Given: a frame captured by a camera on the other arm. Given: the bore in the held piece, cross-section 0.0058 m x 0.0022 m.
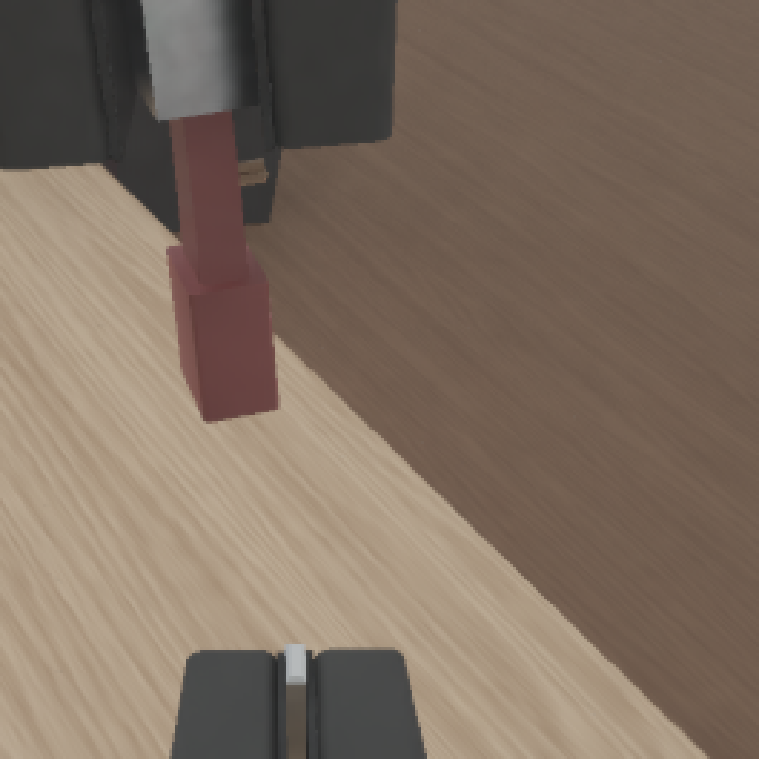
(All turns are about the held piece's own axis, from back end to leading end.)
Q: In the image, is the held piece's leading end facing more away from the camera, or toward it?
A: Away
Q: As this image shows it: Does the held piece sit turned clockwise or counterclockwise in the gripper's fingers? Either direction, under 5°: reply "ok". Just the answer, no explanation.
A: Counterclockwise
